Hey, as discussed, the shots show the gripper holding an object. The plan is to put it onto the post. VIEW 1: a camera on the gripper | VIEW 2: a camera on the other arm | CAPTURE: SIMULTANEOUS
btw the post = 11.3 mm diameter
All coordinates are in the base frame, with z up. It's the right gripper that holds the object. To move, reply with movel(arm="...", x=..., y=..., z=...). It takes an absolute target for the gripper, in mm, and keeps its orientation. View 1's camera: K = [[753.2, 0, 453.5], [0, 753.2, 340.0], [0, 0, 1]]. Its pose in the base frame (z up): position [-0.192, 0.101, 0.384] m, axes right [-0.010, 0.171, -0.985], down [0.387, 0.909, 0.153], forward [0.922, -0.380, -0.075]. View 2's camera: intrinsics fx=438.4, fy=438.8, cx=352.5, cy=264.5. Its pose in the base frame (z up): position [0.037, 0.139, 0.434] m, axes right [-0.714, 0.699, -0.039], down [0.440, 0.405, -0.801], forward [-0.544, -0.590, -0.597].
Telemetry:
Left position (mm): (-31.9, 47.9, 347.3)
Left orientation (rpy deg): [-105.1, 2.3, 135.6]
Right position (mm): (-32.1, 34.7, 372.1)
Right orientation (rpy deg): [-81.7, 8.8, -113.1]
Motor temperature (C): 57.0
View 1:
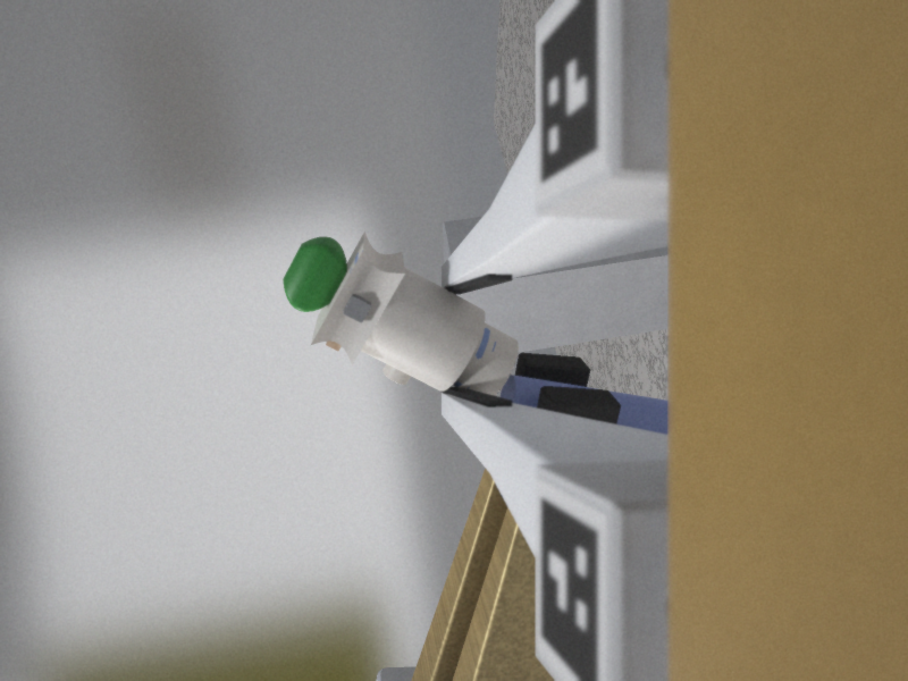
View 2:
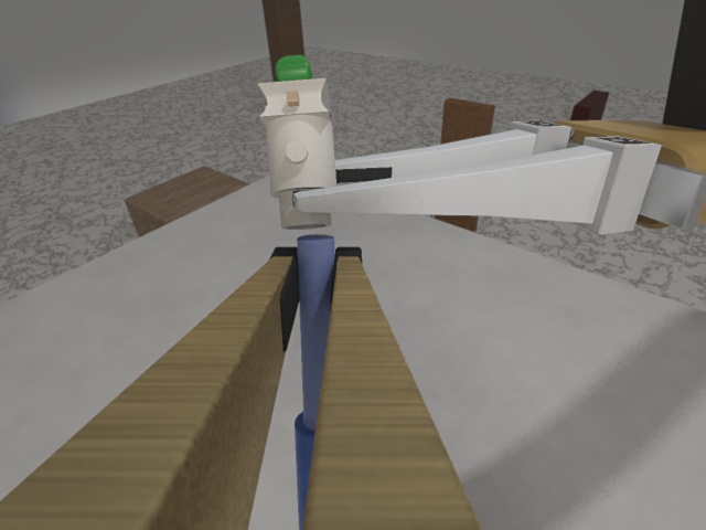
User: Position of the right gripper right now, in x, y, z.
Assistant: (-32.1, 34.7, 372.1)
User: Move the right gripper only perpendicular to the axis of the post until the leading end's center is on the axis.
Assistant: movel(arm="right", x=-30.9, y=40.7, z=373.9)
